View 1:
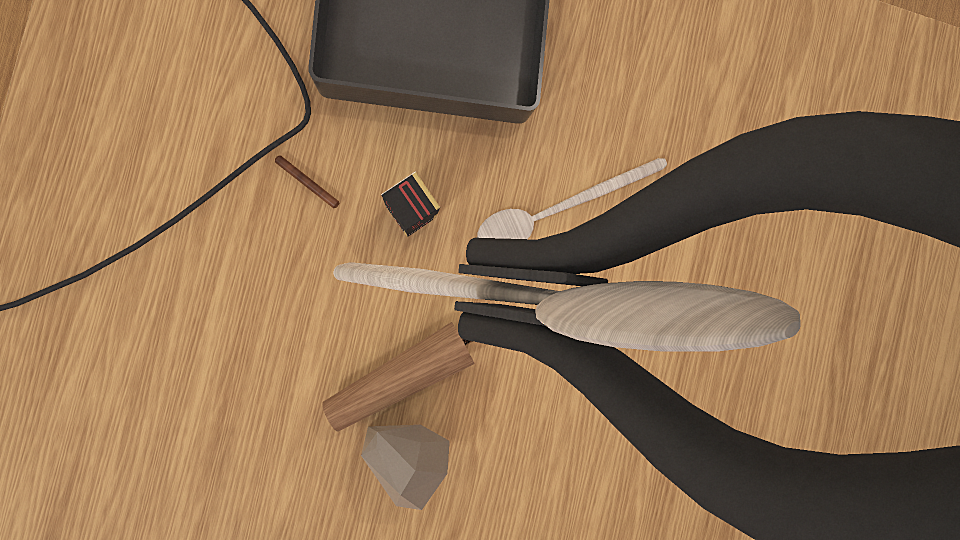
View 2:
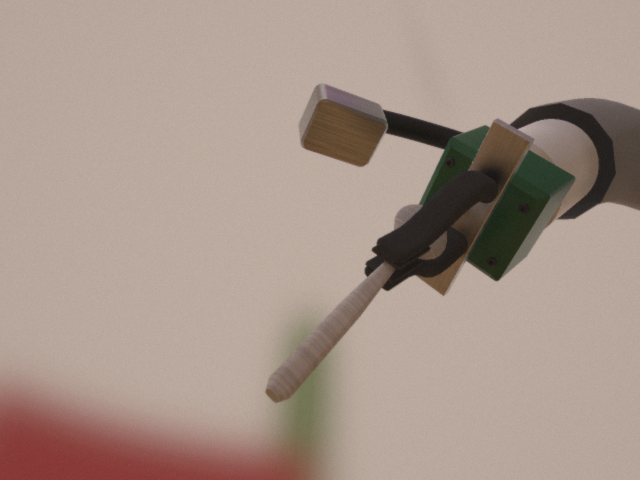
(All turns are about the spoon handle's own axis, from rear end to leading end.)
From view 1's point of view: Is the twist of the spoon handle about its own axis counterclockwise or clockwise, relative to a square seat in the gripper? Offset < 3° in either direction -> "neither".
counterclockwise

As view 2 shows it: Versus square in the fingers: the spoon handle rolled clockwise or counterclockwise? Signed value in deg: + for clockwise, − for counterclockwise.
18
